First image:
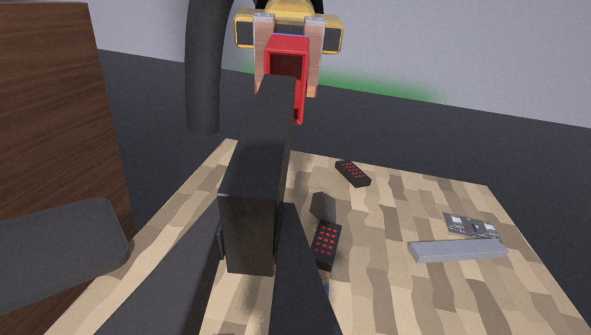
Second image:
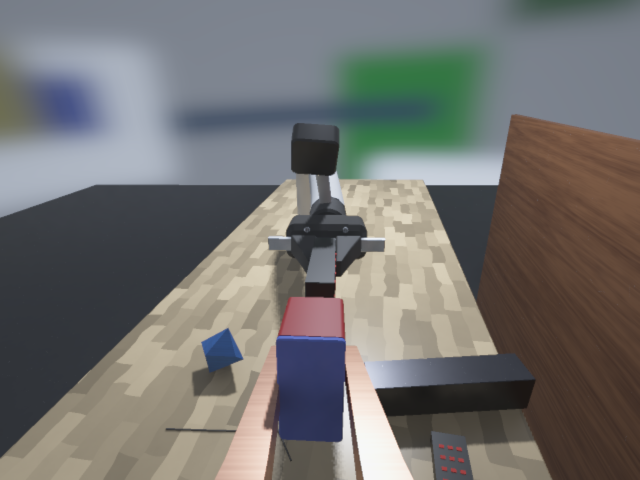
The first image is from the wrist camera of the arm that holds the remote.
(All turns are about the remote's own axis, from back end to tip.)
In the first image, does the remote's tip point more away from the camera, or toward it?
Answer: away
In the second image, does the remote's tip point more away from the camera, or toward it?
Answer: toward
